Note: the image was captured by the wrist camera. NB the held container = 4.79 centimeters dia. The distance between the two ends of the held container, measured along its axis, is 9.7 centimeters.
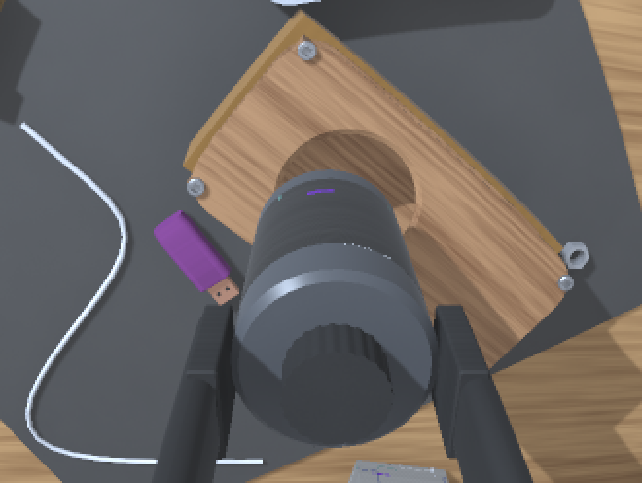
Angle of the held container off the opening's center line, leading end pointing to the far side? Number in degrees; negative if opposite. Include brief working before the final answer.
If it were straight, the held container would be seen about 21° from end-on
It's seen about 21° from end-on
Its back end leans 21 - 21 = 0°
So: 0
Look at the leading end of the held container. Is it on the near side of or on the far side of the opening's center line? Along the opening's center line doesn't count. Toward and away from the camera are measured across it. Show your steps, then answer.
Leading end at (327, 236), opening at (348, 201)
Gap along the axis ≈ 19.2 mm
Pushed straight in, it lands at (326, 218)
Its miss has a component of 13.8 px to the far side
Scale that way ≈ 2.61 px/mm
Offset = 13.8 / 2.61 = 5.3 mm
So: Far side
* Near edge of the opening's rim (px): (341, 135)
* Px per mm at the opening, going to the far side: 2.6
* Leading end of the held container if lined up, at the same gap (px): (351, 219)
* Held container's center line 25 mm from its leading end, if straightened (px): (329, 265)
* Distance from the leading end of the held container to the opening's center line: 10.0 mm
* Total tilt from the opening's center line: 0 deg
